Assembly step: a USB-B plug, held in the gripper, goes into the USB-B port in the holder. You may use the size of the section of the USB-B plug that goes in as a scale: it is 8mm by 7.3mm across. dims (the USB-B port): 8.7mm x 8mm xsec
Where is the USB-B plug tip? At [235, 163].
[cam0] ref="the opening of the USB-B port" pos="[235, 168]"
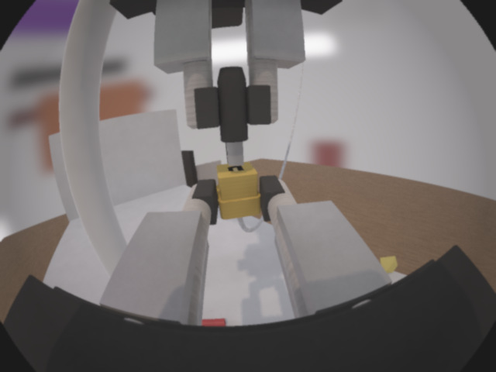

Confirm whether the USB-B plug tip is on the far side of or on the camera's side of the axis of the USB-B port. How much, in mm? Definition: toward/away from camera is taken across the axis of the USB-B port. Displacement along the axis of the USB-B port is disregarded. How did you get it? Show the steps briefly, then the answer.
Leading end at [235, 163], USB-B port at [235, 168]
Gap along the axis ≈ 4.5 mm
Pushed straight in, it lands at [236, 171]
Its miss has a component of 3.5 px towards the camera
Scale that way ≈ 0.66 px/mm
Offset = 3.5 / 0.66 = 5.3 mm
Answer: 5.3 mm to the camera's side

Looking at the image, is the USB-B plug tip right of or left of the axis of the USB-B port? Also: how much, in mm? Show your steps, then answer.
Leading end at [235, 163], USB-B port at [235, 168]
Gap along the axis ≈ 4.5 mm
Pushed straight in, it lands at [236, 171]
Its miss has a component of 0.5 px right
Scale that way ≈ 1.91 px/mm
Offset = 0.5 / 1.91 = 0.3 mm
Answer: 0.3 mm right

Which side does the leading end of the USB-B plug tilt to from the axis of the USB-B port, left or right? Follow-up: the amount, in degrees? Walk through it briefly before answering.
Leading end at [235, 163]
30 mm back along its center line: [232, 102]
If it were straight, that would be at [232, 102]
The difference has a component of 0.0 px left
At about 2.18 px/mm, that's 0.0 / 2.18 = 0.0 mm
Its back end leans asin(0.0 / 30) = 0° that way
Answer: 0°
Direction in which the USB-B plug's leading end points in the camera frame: [0.03, 0.90, 0.43]
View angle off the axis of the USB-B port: 70°
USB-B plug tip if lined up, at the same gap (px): [234, 160]
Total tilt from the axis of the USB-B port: 0°
